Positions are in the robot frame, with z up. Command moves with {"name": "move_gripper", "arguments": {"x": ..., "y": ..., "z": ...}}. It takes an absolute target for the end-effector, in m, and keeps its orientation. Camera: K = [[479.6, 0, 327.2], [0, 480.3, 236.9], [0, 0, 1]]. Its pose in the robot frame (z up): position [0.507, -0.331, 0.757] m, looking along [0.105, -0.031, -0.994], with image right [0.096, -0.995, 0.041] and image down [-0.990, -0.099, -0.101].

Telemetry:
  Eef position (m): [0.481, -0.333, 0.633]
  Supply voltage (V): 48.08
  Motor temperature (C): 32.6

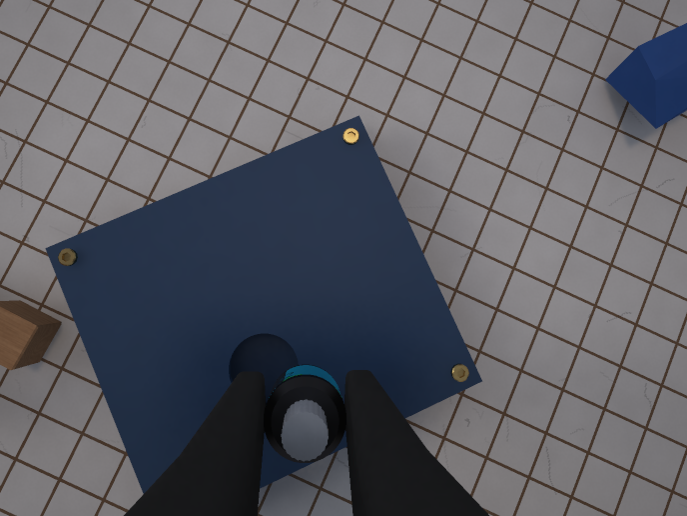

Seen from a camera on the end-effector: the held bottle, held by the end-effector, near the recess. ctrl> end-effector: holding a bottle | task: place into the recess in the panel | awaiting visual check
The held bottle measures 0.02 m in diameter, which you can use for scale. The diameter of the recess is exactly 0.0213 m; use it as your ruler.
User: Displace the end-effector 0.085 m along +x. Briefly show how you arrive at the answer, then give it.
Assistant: Now at [0.481, -0.333, 0.633]
Move by [0.085, 0.000, 0.000]
x: 0.481 + 0.085 = 0.566
y: -0.333 + 0.000 = -0.333
z: 0.633 + 0.000 = 0.633
Answer: {"name": "move_gripper", "arguments": {"x": 0.566, "y": -0.333, "z": 0.633}}
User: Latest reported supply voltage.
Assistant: 48.08 V
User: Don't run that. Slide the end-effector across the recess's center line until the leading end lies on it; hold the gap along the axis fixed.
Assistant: {"name": "move_gripper", "arguments": {"x": 0.487, "y": -0.320, "z": 0.633}}
